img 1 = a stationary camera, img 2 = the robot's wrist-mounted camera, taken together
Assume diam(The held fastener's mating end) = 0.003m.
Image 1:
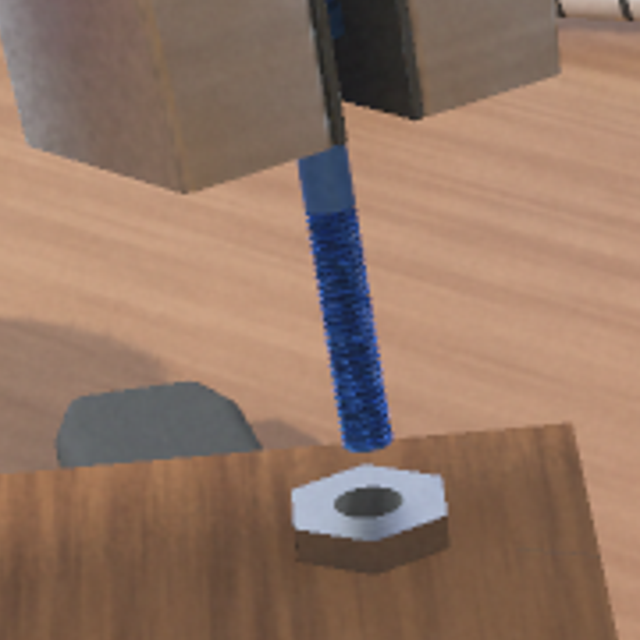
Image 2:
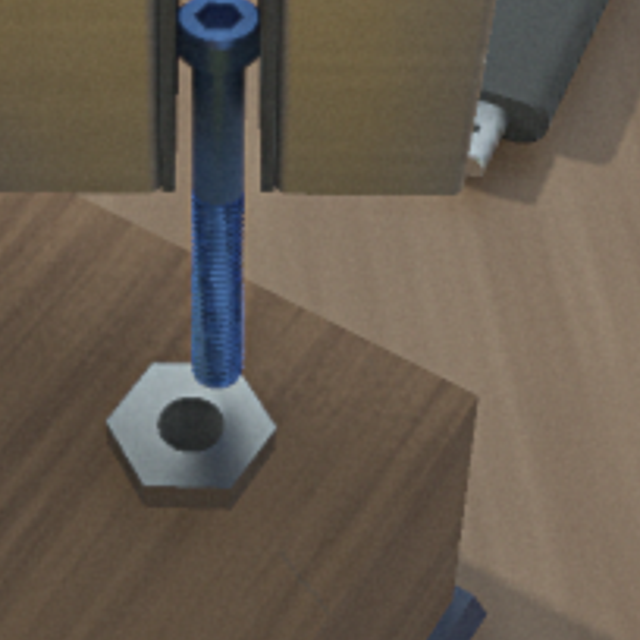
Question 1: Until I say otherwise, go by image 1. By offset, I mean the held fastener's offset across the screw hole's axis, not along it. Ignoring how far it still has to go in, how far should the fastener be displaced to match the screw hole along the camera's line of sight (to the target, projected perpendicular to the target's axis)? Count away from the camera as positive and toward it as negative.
-2.4 mm
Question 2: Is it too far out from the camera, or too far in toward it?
Too far out from the camera, 2.4 mm.
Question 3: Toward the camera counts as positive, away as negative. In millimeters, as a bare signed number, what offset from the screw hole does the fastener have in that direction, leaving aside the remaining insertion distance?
-2.4
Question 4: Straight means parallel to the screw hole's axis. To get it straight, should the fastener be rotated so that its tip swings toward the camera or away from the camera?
Away from the camera
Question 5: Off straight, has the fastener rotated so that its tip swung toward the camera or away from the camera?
Toward the camera
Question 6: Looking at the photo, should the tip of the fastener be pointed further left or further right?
It should be pointed further left.
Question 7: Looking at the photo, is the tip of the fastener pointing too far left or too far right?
It's pointing too far right.
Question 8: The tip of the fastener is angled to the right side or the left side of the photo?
It is angled to the right side.
